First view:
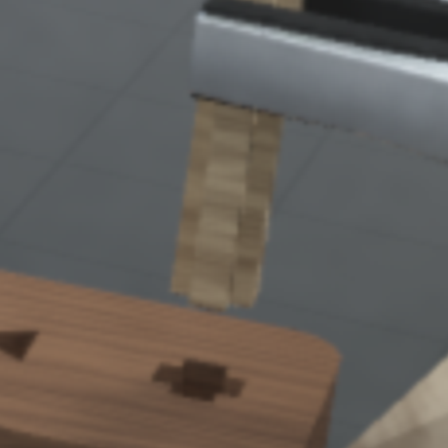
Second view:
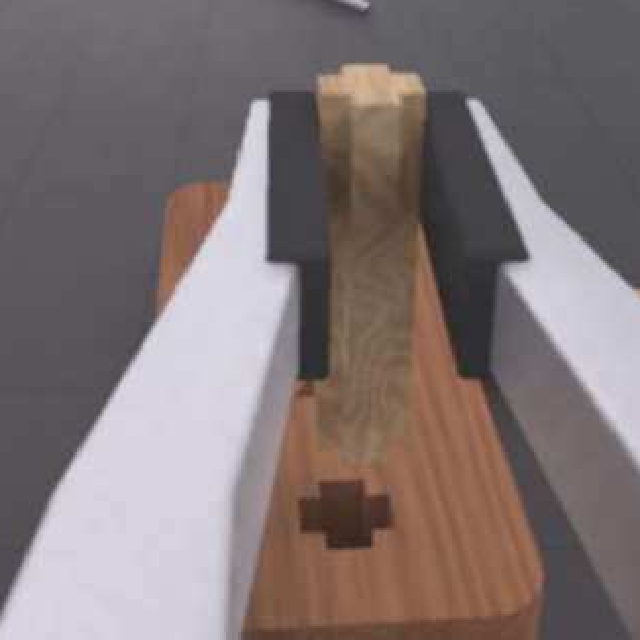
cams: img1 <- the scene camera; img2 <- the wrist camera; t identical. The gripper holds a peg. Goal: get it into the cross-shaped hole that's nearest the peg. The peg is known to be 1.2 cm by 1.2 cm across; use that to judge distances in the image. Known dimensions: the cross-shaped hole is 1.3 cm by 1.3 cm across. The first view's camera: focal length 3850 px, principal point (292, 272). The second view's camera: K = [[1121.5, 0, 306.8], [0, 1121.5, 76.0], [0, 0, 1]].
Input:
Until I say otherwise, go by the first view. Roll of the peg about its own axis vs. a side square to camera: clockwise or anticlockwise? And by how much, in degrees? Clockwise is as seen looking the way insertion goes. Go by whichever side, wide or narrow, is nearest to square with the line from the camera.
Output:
8 degrees clockwise
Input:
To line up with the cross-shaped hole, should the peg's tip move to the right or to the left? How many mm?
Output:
0.3 mm left
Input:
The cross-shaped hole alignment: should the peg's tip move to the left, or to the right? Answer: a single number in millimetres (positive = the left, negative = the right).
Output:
+0.3
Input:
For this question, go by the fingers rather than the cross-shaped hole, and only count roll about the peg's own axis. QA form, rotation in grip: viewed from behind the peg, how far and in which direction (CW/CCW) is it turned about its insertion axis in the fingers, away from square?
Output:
3° CCW
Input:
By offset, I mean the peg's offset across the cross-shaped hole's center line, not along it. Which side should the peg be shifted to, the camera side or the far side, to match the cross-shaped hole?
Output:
The camera side, 1.5 mm.
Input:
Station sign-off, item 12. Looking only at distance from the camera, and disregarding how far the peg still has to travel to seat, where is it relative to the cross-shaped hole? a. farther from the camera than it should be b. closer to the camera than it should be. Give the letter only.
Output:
a
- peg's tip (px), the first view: (214, 293)
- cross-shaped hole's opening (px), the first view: (199, 380)
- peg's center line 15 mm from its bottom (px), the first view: (228, 198)
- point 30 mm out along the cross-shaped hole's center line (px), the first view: (227, 191)
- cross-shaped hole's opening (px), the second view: (346, 513)
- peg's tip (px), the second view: (359, 434)
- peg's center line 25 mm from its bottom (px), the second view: (364, 271)
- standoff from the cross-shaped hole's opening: 13.3 mm
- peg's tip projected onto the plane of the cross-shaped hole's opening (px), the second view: (357, 513)
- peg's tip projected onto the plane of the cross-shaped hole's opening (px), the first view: (201, 376)
